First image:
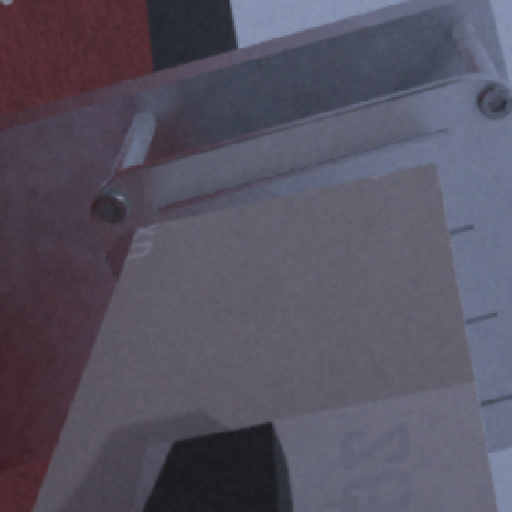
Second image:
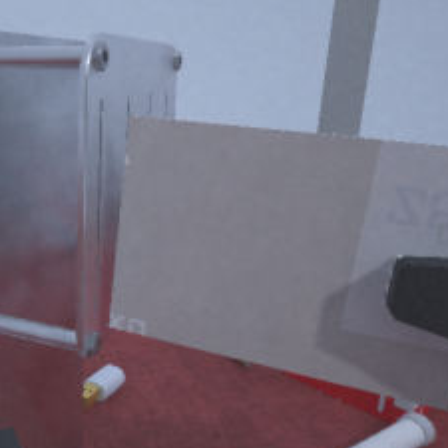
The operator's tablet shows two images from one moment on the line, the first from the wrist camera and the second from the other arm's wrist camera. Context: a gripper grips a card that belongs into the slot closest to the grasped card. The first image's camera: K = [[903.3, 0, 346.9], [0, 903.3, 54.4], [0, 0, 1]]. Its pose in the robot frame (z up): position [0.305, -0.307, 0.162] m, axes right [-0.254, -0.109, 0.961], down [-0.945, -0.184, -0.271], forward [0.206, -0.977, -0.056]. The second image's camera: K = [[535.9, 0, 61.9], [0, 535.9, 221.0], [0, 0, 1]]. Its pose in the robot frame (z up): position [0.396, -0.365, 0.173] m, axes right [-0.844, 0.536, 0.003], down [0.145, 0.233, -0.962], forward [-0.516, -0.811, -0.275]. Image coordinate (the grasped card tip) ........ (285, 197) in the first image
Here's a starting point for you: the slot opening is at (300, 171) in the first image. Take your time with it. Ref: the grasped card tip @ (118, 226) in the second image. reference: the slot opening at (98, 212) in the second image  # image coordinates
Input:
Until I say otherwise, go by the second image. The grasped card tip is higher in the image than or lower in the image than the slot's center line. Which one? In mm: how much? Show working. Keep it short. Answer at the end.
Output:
Tip at (118, 226), slot at (98, 212)
Gap along the axis ≈ 4.7 mm
Pushed straight in, it lands at (100, 224)
Its miss has a component of 11.0 px toward the bottom of the picture
Scale that way ≈ 4.05 px/mm
Offset = 11.0 / 4.05 = 2.7 mm
Final answer: lower, 2.7 mm
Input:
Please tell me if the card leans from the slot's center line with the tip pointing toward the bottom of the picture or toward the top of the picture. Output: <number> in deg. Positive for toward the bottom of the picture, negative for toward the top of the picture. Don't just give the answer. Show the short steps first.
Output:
Tip at (118, 226)
50 mm back along its center line: (344, 266)
If it were straight, that would be at (346, 255)
The difference has a component of 10.8 px toward the bottom of the picture
At about 4.76 px/mm, that's 10.8 / 4.76 = 2.3 mm
Its back end leans asin(2.3 / 50) = 3° that way, so its tip points toward the top of the picture
Final answer: -3
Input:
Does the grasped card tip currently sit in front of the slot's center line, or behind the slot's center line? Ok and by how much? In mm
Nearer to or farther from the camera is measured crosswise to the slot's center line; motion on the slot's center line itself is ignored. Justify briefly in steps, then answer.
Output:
The second image: tip at (118, 226), slot at (98, 212)
The first image: tip at (285, 197), slot at (300, 171)
Let g be the gap along the axis, d the offset away from the second image's camera, and s the offset downward in the second image
s ≈ 2.7 mm
In the second image it looks 5.2 mm out along the axis: 0.94 g + 0.34 d = 5.2
In the first image it looks 4.5 mm out along the axis: 0.47 g + 0.88 d + 0.01 s = 4.5
Solving: g = 4.6 mm, d = 2.6 mm
Final answer: behind, 2.6 mm
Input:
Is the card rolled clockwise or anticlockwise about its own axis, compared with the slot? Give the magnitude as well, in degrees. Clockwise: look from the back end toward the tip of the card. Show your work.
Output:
Across its tip, its midline runs from (109, 321) to (128, 121)
Matched to the slot, that would run from (110, 320) to (128, 121)
So it's rolled about 1° clockwise
Final answer: clockwise, 1 degree
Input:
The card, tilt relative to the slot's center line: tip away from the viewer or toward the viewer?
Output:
toward
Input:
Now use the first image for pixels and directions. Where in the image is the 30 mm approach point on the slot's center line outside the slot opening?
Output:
(300, 268)
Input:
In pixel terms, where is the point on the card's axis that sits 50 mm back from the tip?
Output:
(259, 416)
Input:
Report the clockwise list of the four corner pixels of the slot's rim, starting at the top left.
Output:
(160, 206), (441, 129), (442, 135), (163, 212)
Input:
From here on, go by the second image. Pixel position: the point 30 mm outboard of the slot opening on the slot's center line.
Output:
(225, 228)
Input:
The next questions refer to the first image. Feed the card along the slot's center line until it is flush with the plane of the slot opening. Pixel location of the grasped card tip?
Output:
(285, 184)
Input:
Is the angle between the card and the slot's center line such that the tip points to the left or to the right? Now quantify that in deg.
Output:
right, 3 degrees
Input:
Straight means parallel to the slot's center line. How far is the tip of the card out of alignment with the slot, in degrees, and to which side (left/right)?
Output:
3 degrees, right
